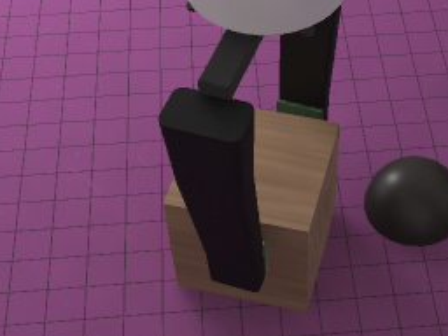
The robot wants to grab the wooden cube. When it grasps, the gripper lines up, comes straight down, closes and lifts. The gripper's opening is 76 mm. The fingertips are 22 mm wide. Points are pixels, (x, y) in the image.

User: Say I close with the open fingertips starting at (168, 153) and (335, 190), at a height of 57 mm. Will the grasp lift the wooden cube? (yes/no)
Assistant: yes
